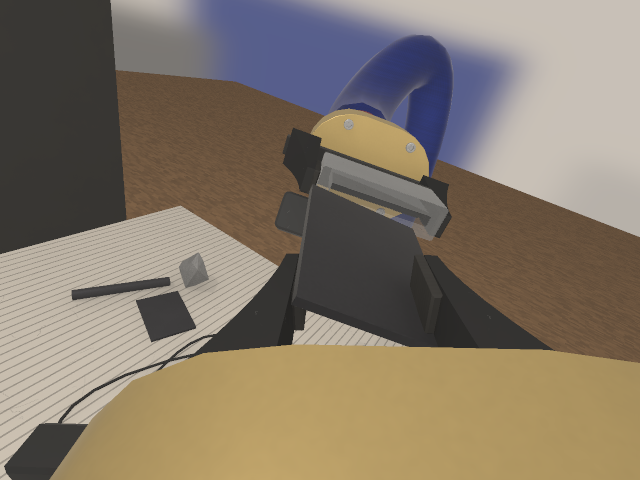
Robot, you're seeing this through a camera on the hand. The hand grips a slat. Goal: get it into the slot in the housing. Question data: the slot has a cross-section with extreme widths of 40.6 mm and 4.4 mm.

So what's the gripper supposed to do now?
Tilt the slat's back end 5 deg toward the viewer, pivoting on its leading end. Twist it 6 deg anticlockwise, as seen from its back end. Move the slat 6.5 mm to the right and 5.3 mm away from the viewer. Then slide it straight in.

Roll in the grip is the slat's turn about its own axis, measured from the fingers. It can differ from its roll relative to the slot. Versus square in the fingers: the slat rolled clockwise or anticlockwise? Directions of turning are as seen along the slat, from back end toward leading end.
clockwise

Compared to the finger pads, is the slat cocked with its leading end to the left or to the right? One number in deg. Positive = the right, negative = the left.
0

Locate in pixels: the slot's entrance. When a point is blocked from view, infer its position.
(380, 205)

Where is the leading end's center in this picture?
(362, 210)

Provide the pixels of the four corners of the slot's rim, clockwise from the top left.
(332, 182), (431, 216), (425, 226), (328, 193)

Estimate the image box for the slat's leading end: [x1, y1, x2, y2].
[309, 183, 412, 234]

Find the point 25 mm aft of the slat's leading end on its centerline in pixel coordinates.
(369, 250)

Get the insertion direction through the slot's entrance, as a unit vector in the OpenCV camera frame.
[0.03, -0.47, 0.88]

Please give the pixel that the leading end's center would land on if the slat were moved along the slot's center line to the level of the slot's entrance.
(360, 198)

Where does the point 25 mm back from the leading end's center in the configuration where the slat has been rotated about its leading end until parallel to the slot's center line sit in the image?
(370, 244)
